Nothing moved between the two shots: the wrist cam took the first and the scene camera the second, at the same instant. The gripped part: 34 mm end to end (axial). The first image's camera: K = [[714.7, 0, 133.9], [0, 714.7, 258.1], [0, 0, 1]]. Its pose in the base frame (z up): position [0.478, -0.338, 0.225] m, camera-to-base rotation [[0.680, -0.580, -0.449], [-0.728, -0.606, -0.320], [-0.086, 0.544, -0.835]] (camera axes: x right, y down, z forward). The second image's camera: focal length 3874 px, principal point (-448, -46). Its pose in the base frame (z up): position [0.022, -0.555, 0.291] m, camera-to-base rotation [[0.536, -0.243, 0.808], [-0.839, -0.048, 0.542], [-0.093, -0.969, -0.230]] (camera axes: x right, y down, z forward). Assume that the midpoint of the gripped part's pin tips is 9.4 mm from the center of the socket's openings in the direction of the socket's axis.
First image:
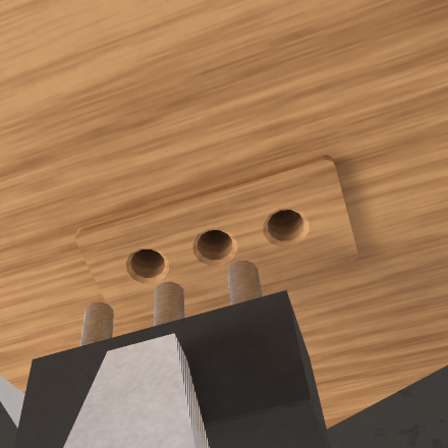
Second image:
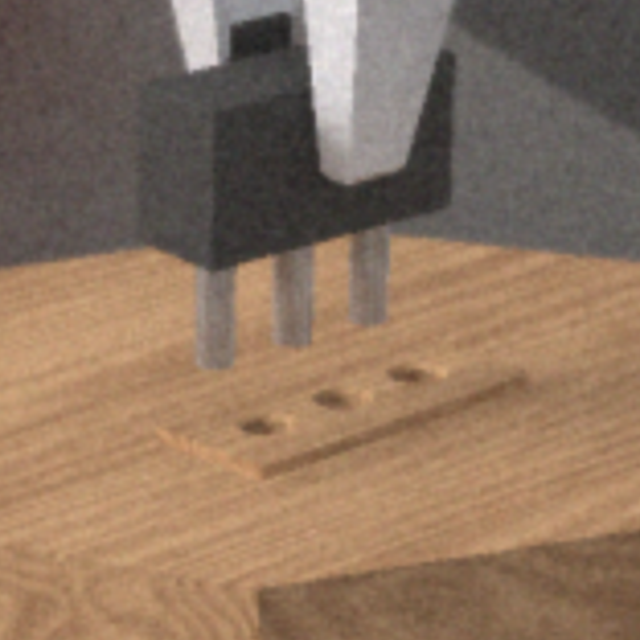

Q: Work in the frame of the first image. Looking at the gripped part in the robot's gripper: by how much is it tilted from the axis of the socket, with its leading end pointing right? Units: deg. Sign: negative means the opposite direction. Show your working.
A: Leading end at (169, 293)
10 mm back along its center line: (169, 336)
If it were straight, that would be at (165, 333)
The difference has a component of 3.6 px right
At about 6.82 px/mm, that's 3.6 / 6.82 = 0.5 mm
Its tail end leans asin(0.5 / 10) = 3° that way, so its leading end points left
=> -3
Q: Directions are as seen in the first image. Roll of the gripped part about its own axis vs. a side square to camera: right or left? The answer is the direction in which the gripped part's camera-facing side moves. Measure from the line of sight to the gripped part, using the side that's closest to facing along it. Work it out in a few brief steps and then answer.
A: Across its leading end, its midline runs from (87, 316) to (256, 268)
Square to the camera, that would run from (80, 294) to (259, 292)
So it's rolled about 19° left
=> Left
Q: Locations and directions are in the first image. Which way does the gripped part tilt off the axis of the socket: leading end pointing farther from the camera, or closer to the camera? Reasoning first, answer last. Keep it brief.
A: Leading end at (169, 293)
10 mm back along its center line: (169, 336)
If it were straight, that would be at (165, 333)
The difference has a component of 2.8 px farther from the camera
At about 5.32 px/mm, that's 2.8 / 5.32 = 0.5 mm
Its tail end leans asin(0.5 / 10) = 3° that way, so its leading end points closer to the camera
=> Closer
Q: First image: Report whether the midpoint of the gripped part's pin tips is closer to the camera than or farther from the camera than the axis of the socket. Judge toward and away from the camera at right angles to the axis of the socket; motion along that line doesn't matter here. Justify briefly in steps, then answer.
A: The first image: leading end at (169, 293), socket at (214, 247)
The second image: leading end at (292, 340), socket at (342, 397)
Let g be the gap along the axis, d the offset away from the first image's camera, and s the offset to the right in the first image
s ≈ -7.2 mm
In the first image it looks 7.1 mm out along the axis: 0.53 g + 0.85 d + 0.05 s = 7.1
In the second image it looks 6.9 mm out along the axis: 0.94 g - 0.33 d + 0.13 s = 6.9
Solving: g = 9.4 mm, d = 2.9 mm
=> Farther
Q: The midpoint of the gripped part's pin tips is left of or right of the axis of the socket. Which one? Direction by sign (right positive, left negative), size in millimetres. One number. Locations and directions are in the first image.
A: -7.2
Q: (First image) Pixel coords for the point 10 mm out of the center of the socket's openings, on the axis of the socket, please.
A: (215, 281)
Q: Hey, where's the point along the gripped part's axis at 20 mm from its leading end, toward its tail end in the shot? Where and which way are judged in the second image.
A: (295, 180)
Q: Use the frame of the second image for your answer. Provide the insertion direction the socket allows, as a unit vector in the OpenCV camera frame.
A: [0.09, 0.97, 0.23]
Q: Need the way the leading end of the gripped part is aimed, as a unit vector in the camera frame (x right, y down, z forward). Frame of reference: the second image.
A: [0.03, 0.96, 0.27]
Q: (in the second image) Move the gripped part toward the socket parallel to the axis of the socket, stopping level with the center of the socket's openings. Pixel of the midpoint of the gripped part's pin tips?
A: (295, 414)
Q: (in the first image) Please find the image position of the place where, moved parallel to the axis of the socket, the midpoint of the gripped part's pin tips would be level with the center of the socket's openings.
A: (171, 261)
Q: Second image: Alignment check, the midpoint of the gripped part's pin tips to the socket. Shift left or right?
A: Right
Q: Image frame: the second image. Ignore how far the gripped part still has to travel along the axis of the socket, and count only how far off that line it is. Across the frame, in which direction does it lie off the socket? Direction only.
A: left
